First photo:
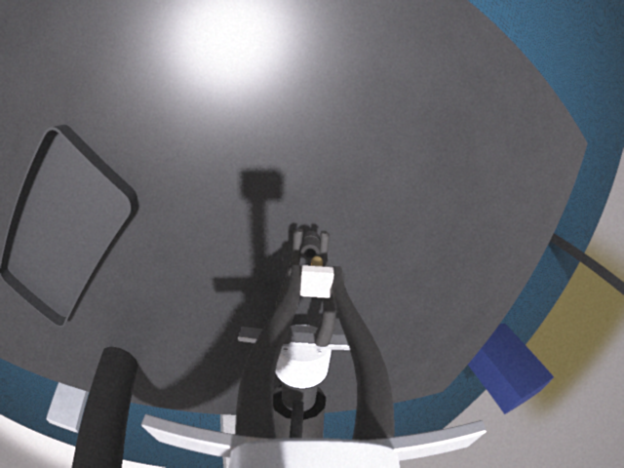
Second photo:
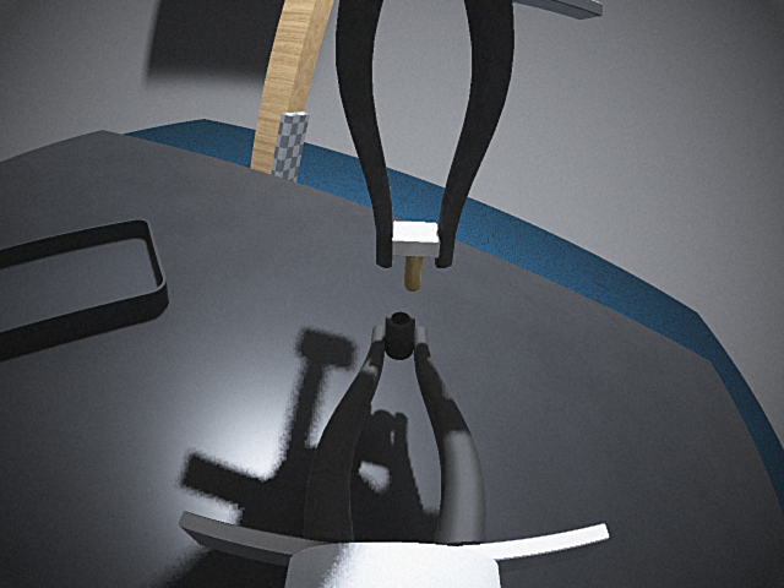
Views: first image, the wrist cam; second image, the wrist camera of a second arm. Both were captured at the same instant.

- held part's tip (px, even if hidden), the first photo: (316, 258)
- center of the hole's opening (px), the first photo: (310, 253)
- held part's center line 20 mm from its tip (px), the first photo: (316, 275)
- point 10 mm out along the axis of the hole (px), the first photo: (309, 260)
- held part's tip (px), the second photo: (412, 290)
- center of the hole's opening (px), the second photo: (400, 318)
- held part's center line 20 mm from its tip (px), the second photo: (414, 253)
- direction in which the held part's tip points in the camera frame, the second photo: [-0.02, 0.82, 0.58]
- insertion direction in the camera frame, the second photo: [-0.01, 0.80, 0.60]
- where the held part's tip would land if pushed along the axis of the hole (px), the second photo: (410, 312)
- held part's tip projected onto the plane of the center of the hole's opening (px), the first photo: (317, 248)

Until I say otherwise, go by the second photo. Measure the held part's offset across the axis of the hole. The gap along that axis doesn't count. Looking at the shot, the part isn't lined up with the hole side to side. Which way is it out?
Right

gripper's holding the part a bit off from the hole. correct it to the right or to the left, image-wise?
to the left

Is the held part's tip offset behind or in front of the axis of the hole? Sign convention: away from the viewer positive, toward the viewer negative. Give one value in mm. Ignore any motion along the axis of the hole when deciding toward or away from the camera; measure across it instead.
5

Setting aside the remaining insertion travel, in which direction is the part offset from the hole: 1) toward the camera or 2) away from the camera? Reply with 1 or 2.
2

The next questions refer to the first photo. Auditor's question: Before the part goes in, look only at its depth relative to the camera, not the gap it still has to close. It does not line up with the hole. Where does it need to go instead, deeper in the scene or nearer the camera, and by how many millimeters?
Deeper in the scene, 4 mm

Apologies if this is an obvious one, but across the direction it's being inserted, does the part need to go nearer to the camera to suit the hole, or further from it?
further
